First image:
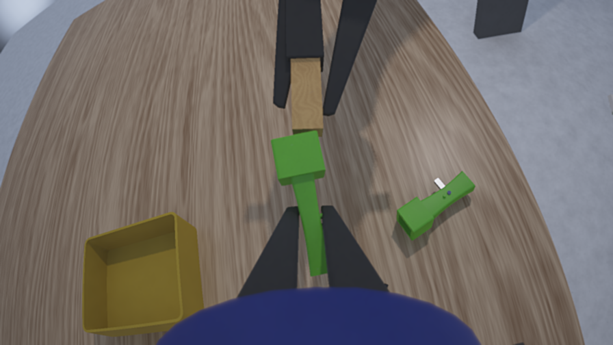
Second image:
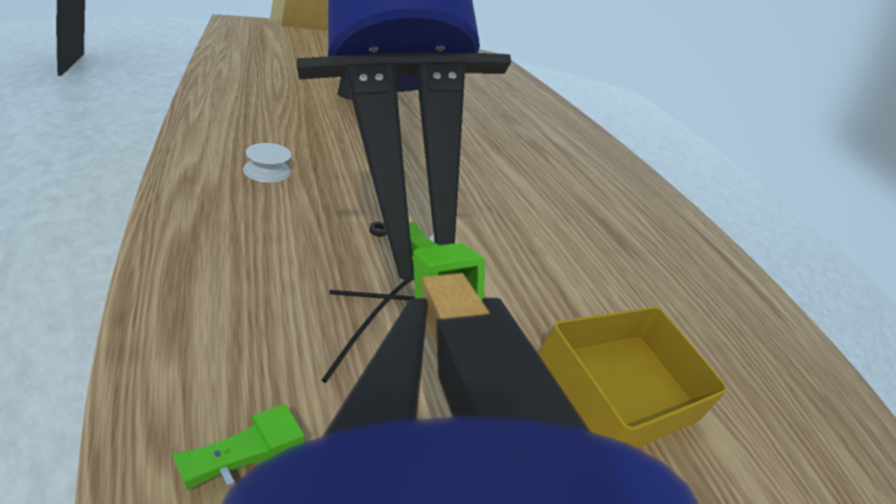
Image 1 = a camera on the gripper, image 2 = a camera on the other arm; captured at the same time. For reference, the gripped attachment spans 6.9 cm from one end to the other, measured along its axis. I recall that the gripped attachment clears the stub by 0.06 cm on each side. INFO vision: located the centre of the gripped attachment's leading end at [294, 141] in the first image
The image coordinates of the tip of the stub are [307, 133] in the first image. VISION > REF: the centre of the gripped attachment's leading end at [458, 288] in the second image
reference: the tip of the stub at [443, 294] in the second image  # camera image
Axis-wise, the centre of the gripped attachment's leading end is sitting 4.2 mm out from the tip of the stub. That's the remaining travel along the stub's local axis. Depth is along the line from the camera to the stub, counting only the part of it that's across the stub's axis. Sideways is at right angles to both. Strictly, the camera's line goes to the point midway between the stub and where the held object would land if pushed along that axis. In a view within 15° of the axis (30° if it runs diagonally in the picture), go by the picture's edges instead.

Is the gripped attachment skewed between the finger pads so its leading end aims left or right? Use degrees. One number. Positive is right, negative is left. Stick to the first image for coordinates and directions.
-10

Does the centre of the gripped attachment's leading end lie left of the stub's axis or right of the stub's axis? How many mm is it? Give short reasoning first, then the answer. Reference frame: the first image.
Leading end at [294, 141], stub at [307, 133]
Gap along the axis ≈ 4.2 mm
Pushed straight on, it lands at [294, 133]
Its miss has a component of 13.3 px left
Scale that way ≈ 1.9 px/mm
Offset = 13.3 / 1.9 = 7.0 mm
Final answer: Left, 7.0 mm

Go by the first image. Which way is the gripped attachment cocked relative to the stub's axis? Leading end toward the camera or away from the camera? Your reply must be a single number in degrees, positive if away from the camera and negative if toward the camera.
1

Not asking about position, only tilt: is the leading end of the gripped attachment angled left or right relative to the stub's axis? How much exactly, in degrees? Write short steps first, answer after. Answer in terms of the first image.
Leading end at [294, 141]
50 mm back along its center line: [314, 236]
If it were straight, that would be at [297, 238]
The difference has a component of 17.0 px right
At about 2.0 px/mm, that's 17.0 / 2.0 = 8.5 mm
Its back end leans asin(8.5 / 50) = 10° that way, so its leading end points left
Final answer: Left, 10°

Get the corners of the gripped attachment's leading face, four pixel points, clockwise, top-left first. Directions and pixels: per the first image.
[270, 139], [317, 129], [316, 142], [275, 151]

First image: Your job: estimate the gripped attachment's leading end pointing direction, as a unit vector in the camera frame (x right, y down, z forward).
[-0.20, -0.96, 0.19]

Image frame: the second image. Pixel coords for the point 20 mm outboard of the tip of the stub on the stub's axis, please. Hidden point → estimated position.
[433, 275]

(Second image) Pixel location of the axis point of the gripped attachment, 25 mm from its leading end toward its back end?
[436, 267]

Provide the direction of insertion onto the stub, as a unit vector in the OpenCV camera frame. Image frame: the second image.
[0.21, 0.31, -0.93]

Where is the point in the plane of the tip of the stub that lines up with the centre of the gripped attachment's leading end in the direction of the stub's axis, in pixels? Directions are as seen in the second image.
[460, 292]
